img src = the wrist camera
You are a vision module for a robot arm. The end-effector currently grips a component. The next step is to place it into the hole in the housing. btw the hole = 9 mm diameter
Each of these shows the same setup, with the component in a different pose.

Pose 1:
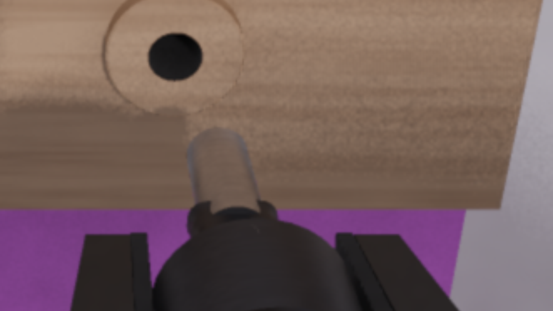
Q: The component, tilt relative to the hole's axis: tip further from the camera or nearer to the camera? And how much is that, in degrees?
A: Further, 2°
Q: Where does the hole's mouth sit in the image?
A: (175, 57)
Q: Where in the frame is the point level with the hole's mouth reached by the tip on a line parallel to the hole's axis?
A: (201, 54)
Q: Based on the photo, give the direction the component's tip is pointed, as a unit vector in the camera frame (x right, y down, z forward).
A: [-0.03, -0.47, 0.88]

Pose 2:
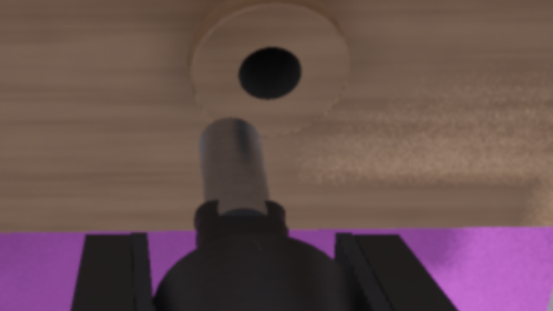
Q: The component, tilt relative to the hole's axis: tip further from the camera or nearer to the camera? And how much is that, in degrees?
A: Further, 2°
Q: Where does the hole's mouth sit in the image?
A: (270, 73)
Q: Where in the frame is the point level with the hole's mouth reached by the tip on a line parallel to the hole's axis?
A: (224, 107)
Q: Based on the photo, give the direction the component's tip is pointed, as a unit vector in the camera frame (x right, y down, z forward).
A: [0.01, -0.55, 0.84]

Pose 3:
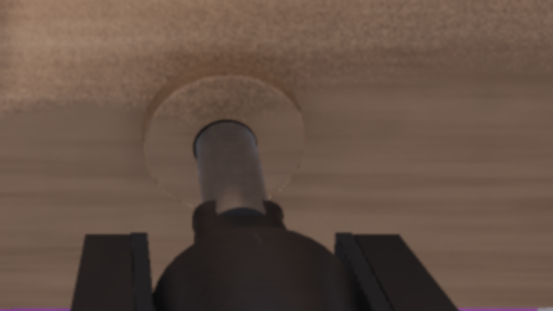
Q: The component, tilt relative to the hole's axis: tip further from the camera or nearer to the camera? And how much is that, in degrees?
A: 0°
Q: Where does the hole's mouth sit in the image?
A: (224, 147)
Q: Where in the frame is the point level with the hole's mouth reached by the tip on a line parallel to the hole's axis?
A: (225, 145)
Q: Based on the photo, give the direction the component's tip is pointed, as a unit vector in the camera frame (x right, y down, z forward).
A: [0.00, -0.51, 0.86]

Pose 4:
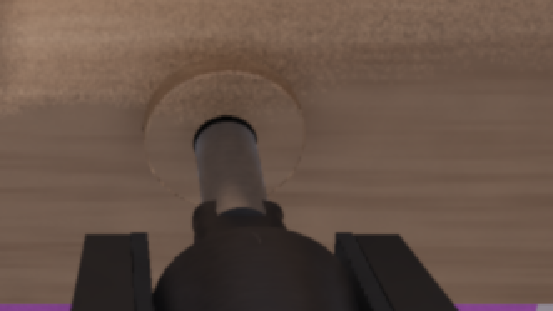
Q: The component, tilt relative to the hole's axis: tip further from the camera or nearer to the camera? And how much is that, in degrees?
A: 0°
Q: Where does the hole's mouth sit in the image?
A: (225, 142)
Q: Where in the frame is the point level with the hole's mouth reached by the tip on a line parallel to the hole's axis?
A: (225, 142)
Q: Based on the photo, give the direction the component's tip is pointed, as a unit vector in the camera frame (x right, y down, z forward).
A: [0.00, -0.51, 0.86]

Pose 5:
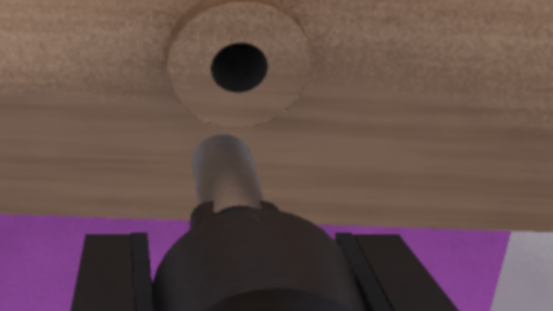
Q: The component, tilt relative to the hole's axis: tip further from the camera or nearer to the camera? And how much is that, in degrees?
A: Further, 6°
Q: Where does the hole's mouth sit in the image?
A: (239, 67)
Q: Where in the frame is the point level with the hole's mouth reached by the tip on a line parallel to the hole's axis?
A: (208, 76)
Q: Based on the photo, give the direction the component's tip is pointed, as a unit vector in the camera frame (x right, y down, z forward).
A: [-0.01, -0.42, 0.91]

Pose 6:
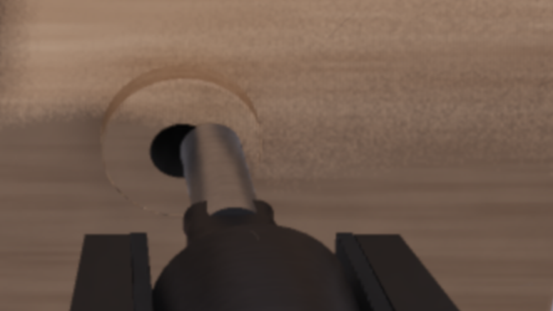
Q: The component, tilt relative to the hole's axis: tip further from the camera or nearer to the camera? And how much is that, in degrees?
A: Nearer, 1°
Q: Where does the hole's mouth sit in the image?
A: (181, 151)
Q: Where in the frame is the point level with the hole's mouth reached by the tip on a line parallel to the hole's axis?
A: (210, 145)
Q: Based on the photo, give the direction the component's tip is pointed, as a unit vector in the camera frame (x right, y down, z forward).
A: [-0.05, -0.50, 0.86]

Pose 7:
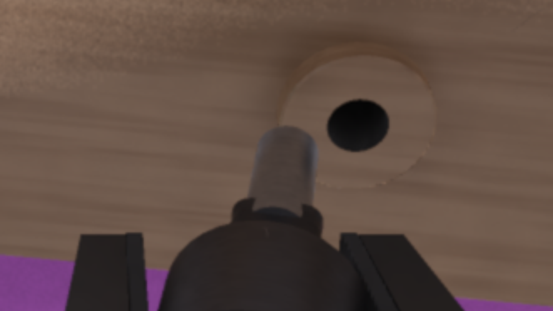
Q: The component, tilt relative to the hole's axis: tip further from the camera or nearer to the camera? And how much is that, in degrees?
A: Further, 4°
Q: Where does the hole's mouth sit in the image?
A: (358, 125)
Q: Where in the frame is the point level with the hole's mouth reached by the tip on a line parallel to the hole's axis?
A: (282, 121)
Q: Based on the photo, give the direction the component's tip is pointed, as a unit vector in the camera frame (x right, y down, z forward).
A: [0.21, -0.48, 0.85]

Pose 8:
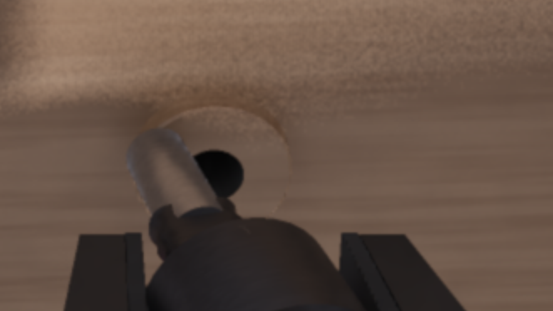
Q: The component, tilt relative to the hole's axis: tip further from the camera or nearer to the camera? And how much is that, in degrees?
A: 0°
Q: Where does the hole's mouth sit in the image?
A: (212, 176)
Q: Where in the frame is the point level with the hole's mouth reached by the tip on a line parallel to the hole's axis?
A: (154, 147)
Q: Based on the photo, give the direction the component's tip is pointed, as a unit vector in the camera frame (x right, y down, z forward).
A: [-0.24, -0.47, 0.85]
